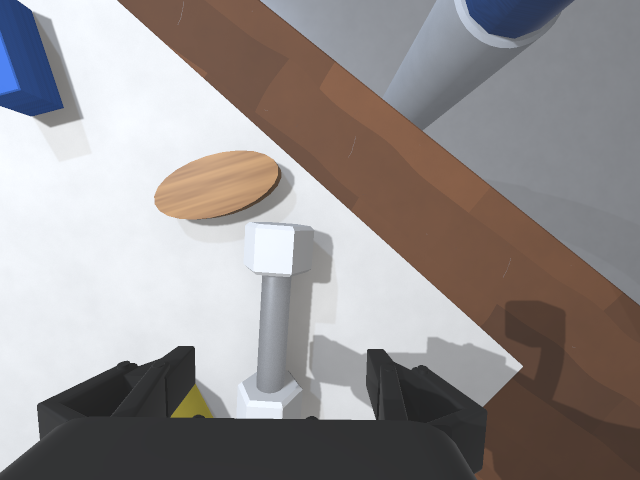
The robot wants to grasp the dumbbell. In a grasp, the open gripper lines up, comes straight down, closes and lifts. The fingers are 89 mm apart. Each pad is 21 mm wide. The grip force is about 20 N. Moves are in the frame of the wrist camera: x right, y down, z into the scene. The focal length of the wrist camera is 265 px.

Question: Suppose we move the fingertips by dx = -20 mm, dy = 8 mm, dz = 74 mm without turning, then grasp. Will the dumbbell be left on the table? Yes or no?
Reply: Yes
